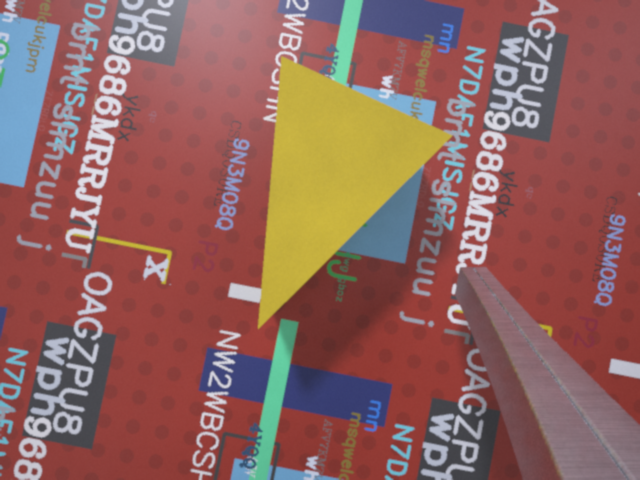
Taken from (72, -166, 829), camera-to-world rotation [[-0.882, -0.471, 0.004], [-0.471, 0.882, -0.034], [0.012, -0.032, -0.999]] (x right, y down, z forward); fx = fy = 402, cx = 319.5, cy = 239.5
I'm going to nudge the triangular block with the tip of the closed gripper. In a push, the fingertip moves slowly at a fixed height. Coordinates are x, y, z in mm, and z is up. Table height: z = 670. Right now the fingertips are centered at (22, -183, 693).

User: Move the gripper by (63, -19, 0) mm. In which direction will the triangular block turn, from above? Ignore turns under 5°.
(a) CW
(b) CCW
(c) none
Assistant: b

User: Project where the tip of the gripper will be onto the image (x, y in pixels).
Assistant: (332, 145)
